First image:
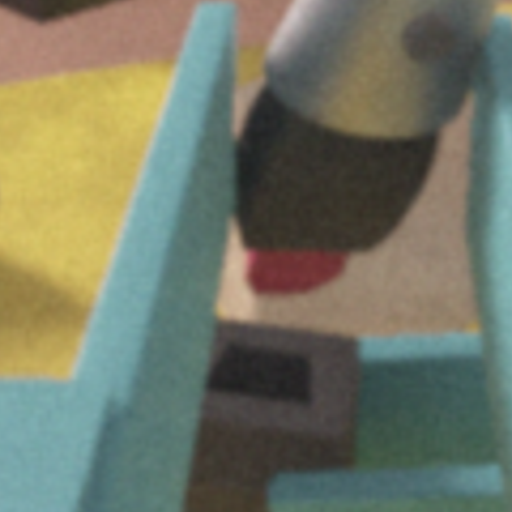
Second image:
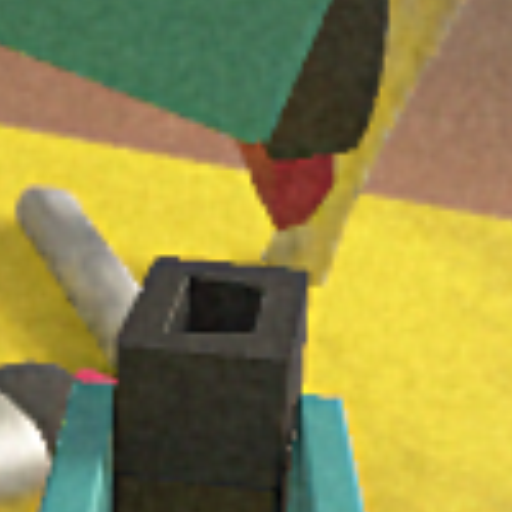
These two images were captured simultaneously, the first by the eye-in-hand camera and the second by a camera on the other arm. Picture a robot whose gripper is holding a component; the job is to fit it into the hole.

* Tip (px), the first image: (275, 284)
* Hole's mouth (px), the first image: (264, 372)
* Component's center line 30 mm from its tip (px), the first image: (368, 76)
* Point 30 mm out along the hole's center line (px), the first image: (263, 157)
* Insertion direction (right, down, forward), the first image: [-0.03, 0.83, 0.56]
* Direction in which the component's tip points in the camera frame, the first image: [-0.31, 0.77, 0.56]
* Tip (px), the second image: (282, 208)
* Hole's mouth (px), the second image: (218, 304)
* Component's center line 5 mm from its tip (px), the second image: (284, 153)
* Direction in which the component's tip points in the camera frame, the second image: [-0.02, 0.79, 0.61]
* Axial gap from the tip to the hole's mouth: 8.3 mm
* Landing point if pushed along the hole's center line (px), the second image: (275, 311)
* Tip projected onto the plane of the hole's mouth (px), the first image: (275, 339)
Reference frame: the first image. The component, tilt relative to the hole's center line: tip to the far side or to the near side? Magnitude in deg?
Far side, 3°
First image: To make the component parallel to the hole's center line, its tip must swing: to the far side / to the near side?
Near side
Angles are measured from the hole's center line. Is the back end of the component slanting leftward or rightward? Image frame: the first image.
It slants rightward.
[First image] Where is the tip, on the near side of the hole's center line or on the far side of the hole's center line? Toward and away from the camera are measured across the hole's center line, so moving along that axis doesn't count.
Far side
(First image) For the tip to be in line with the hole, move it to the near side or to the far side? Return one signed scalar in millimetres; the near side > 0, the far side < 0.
4.3
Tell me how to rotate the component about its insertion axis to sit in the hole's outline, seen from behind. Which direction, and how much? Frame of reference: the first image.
Clockwise, 24 degrees
